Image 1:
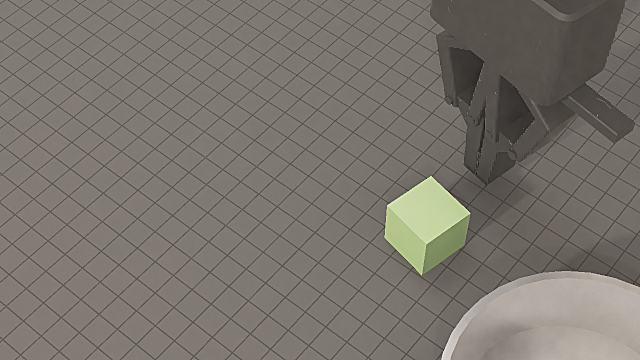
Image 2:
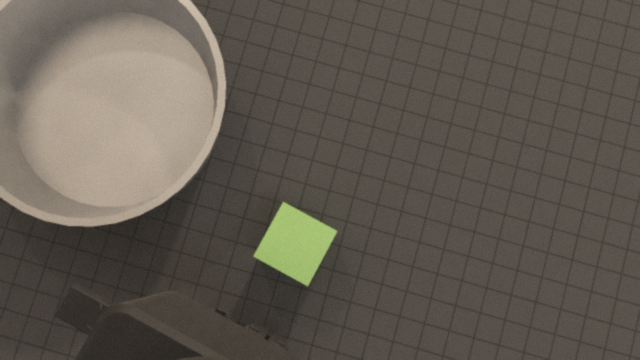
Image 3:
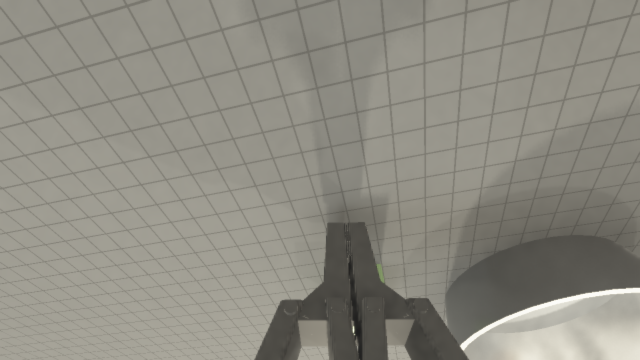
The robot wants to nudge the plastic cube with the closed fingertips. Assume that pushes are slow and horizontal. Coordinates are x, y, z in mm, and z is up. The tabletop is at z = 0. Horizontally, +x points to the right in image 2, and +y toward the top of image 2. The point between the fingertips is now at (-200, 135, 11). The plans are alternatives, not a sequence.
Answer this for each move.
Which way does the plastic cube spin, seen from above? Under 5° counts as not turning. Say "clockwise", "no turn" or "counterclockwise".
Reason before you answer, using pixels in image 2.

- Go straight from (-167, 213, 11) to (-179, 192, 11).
Center of mass: (296, 244)
Path: (332, 177) to (307, 224)
The line of the push goes through the center of mass.
That leaves almost no lever to turn it.
Answer: no turn

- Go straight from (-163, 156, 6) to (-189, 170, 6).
Center of mass: (296, 244)
Path: (341, 301) to (286, 271)
Looking along the push, its line passes 13 mm left of the center of mass.
Pushing on the left turns it clockwise.
Answer: clockwise

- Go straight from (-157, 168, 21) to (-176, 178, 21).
Center of mass: (296, 244)
Path: (356, 276) to (313, 253)
The line of the push goes through the center of mass.
That leaves almost no lever to turn it.
Answer: no turn

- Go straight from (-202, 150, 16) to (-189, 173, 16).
Center of mass: (296, 244)
Path: (256, 318) to (285, 264)
The line of the push goes through the center of mass.
That leaves almost no lever to turn it.
Answer: no turn

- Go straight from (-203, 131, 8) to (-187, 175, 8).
Center of mass: (296, 244)
Path: (255, 357) to (290, 259)
The line of the push goes through the center of mass.
That leaves almost no lever to turn it.
Answer: no turn
